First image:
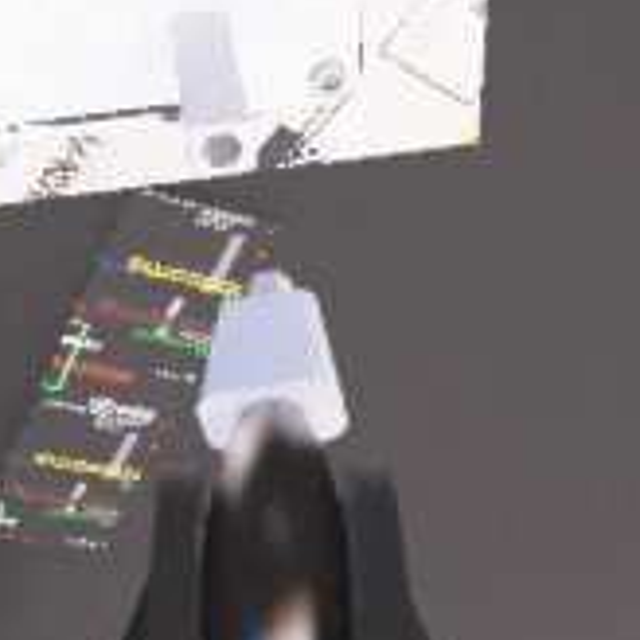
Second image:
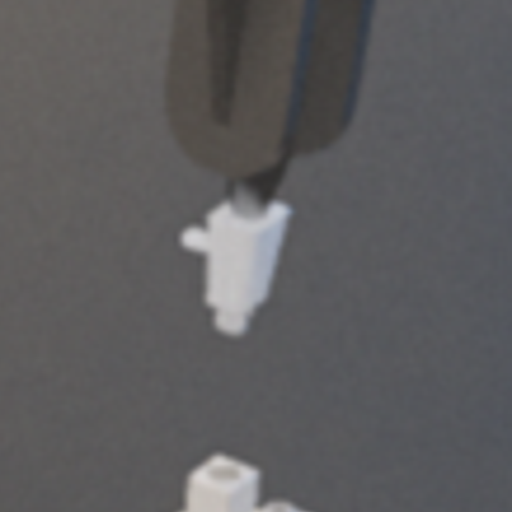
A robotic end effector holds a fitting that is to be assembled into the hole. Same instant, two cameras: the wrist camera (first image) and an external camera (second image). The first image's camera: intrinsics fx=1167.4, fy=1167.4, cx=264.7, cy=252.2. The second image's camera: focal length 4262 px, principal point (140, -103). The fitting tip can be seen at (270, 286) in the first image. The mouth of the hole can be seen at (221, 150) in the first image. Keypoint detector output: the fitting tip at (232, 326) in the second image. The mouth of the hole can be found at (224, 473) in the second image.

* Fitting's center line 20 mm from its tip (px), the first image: (272, 422)
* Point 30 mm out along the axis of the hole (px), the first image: (251, 303)
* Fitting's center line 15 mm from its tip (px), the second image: (245, 238)
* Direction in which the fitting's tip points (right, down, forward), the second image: [-0.13, 0.95, 0.28]
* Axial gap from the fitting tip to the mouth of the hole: 28.0 mm
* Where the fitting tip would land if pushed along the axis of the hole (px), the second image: (217, 480)
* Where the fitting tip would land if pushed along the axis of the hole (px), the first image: (240, 146)
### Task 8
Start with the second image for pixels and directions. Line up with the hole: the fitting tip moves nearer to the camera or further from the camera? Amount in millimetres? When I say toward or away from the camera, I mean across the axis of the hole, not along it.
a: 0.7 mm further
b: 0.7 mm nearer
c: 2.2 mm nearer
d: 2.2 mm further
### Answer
d
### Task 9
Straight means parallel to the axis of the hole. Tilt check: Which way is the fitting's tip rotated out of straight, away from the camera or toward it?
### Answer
The tip is rotated 7° toward the camera.
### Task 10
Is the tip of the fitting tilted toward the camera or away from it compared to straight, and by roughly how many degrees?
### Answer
Toward the camera, 7°
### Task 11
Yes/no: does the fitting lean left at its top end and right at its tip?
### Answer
no
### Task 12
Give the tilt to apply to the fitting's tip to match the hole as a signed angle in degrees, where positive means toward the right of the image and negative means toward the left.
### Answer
+3°
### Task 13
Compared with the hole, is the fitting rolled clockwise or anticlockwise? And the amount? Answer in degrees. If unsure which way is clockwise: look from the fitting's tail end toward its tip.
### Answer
8° anticlockwise
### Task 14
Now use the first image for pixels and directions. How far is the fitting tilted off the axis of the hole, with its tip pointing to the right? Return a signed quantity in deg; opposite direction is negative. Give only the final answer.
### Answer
7
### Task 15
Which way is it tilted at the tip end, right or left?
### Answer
right
